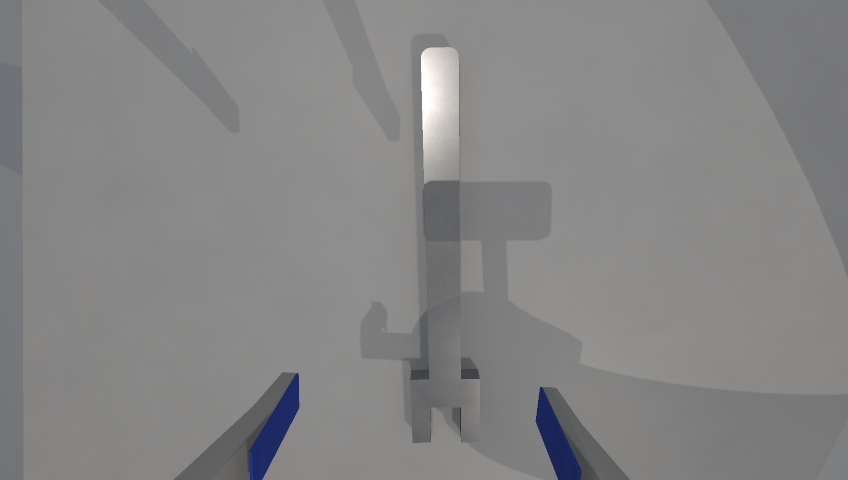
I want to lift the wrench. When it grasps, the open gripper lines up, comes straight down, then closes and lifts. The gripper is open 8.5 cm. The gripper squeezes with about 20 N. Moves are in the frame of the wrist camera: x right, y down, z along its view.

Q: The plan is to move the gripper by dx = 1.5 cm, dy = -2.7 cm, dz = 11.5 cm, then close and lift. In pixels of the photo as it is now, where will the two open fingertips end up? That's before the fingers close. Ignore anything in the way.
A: (377, 281) and (509, 288)

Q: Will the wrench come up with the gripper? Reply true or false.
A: true

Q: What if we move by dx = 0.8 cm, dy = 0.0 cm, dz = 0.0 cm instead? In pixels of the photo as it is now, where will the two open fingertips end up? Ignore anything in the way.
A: (321, 390) and (559, 404)

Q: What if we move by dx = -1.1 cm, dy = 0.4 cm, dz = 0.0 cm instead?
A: (268, 402) and (506, 415)

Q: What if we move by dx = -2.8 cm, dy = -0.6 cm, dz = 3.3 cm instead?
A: (258, 348) and (452, 359)

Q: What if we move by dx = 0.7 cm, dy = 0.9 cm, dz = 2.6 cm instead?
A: (336, 388) and (537, 399)

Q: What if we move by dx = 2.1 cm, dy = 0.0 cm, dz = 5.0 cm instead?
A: (374, 351) and (550, 361)

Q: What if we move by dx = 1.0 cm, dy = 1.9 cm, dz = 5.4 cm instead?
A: (353, 387) and (526, 397)

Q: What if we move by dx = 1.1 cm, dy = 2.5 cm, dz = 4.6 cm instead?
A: (353, 406) and (533, 416)

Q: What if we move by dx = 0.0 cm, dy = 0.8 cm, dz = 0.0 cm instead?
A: (298, 414) and (537, 427)
